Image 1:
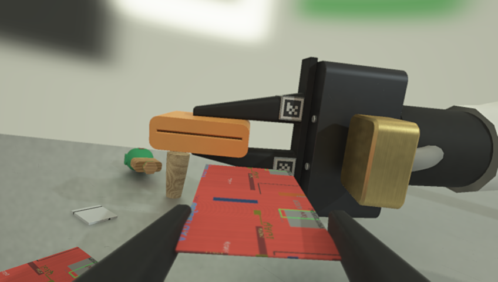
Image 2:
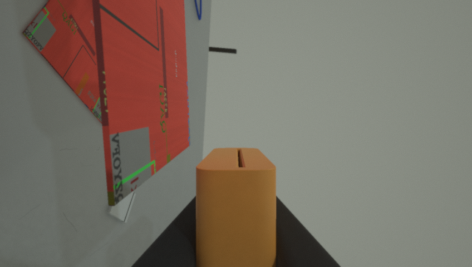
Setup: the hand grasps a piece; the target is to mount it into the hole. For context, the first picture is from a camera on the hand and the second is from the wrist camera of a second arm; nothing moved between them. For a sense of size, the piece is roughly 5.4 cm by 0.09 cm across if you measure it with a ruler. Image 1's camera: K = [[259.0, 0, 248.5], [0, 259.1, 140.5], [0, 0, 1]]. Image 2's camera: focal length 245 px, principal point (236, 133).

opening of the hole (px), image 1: (199, 135)
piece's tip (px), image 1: (248, 168)
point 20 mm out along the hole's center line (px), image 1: (191, 141)
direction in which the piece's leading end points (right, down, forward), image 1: [-0.05, -0.22, 0.97]
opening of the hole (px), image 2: (239, 155)
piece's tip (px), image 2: (167, 162)
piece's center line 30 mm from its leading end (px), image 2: (161, 34)
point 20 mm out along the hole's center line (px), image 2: (239, 101)
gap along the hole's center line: 2.1 mm
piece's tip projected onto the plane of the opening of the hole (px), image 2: (167, 171)
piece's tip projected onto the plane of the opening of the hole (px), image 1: (248, 167)
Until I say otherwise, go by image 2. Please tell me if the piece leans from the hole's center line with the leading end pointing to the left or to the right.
right
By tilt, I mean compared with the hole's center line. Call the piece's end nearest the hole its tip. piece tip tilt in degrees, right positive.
1.7
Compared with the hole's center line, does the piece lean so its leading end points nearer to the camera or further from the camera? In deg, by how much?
further, 4.0°
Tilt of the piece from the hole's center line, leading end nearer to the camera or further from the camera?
further
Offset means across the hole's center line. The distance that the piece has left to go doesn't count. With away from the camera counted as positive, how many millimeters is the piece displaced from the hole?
-31.2 mm
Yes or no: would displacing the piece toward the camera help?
No
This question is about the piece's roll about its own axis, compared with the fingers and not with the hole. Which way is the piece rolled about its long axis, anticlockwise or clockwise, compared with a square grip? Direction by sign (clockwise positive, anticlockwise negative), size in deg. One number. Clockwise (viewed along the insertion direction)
4.8
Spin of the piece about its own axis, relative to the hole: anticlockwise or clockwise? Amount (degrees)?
clockwise, 0.1°
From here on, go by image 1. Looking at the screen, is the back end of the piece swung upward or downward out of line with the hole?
downward
